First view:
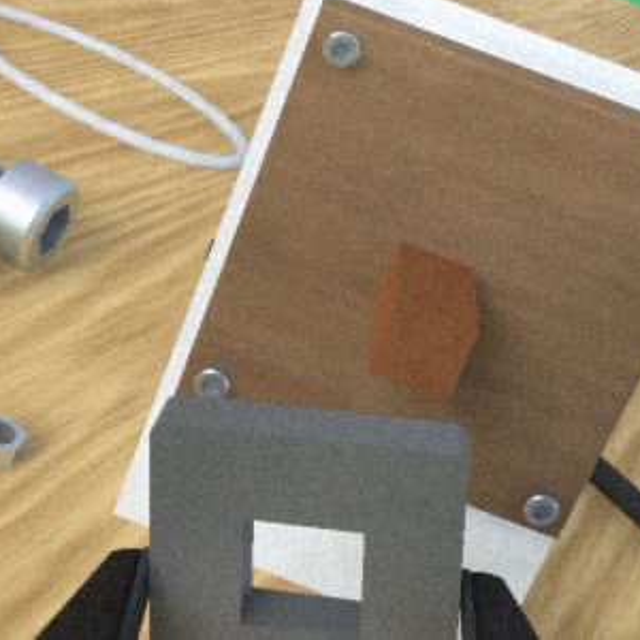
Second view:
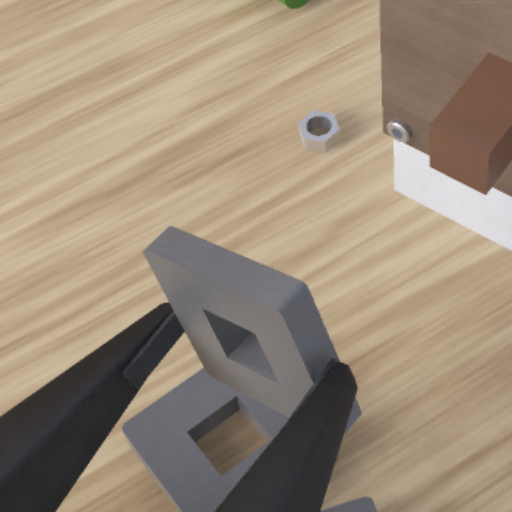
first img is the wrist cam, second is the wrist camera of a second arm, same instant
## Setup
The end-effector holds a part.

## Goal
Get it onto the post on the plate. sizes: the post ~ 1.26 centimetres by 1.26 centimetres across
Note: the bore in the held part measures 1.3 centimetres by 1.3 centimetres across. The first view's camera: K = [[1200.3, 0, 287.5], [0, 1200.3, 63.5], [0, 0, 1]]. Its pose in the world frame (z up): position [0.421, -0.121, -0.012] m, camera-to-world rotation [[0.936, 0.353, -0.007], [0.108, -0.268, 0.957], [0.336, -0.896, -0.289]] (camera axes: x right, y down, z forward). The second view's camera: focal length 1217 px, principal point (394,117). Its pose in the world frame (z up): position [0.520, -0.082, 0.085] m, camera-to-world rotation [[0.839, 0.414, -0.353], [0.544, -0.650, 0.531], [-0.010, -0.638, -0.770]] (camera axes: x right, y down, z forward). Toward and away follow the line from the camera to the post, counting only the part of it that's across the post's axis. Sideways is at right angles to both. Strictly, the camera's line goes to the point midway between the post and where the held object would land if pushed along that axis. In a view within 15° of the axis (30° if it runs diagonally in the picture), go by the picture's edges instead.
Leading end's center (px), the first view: (310,543)
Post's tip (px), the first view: (422,352)
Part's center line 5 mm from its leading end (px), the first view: (303,571)
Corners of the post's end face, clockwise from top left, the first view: (398,301), (479,331), (446,402), (367,372)
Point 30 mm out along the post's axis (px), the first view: (422,473)
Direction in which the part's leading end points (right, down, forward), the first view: [0.16, -0.22, 0.96]
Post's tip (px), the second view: (458,160)
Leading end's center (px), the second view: (265,319)
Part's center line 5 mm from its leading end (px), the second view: (246,339)
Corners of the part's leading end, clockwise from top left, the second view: (166,222), (307,282), (365,416), (231,350)
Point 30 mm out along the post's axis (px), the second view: (368,277)
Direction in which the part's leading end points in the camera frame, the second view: [0.60, -0.60, 0.53]
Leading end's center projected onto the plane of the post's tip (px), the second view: (404,148)
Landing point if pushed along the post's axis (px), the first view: (337,348)
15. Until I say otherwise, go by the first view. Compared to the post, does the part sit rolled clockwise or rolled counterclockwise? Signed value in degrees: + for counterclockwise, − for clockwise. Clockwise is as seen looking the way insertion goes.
+19
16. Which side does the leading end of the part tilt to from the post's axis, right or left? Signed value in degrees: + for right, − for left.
+3
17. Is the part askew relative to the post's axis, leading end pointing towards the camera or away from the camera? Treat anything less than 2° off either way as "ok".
Away
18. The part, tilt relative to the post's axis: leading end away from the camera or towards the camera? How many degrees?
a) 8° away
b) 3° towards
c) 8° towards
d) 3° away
d
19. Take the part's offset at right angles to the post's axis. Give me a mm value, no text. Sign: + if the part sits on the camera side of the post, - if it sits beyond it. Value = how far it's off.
-0.7
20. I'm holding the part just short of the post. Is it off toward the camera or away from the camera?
It's off away from the camera.
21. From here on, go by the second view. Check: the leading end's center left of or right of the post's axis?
Left
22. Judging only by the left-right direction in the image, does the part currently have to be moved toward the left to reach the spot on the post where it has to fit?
No
